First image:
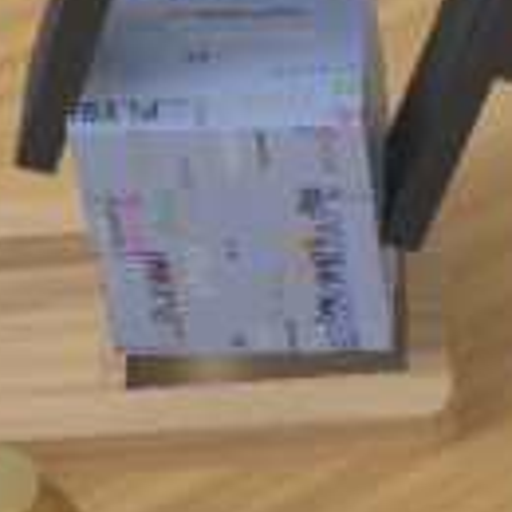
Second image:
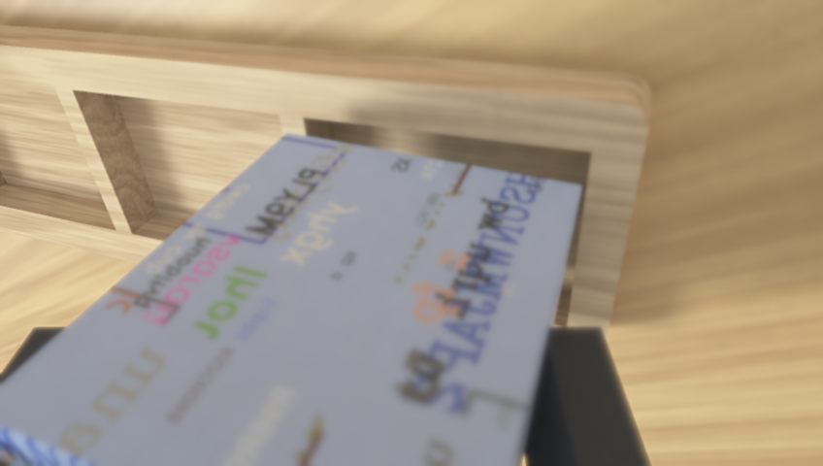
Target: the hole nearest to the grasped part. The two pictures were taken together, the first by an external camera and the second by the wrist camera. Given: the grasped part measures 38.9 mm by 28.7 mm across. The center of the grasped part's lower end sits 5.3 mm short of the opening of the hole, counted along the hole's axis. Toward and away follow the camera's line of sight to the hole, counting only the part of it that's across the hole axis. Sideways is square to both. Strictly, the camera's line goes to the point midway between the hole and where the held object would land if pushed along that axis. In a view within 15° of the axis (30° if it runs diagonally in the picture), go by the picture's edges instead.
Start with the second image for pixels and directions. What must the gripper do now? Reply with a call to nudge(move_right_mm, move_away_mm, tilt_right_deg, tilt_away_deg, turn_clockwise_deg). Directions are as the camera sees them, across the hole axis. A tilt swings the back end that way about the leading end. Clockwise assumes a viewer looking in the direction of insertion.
nudge(0.4, -0.1, -1, 0, -3)
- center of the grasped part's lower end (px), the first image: (259, 274)
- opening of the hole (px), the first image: (266, 298)
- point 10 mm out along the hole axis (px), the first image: (258, 253)
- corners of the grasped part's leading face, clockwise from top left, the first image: (132, 200), (399, 194), (391, 351), (115, 356)
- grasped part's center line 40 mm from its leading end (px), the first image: (227, 85)
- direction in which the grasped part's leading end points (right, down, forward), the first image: [0.09, 0.67, 0.73]
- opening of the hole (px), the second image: (438, 225)
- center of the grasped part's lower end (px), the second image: (423, 245)
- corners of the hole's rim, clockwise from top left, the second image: (302, 117), (591, 151), (566, 327), (331, 276)
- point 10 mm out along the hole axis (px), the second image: (414, 266)
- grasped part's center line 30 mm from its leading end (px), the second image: (327, 417)
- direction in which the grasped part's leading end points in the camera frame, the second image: [0.34, -0.57, 0.75]
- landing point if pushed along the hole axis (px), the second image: (435, 224)
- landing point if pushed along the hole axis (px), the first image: (263, 298)
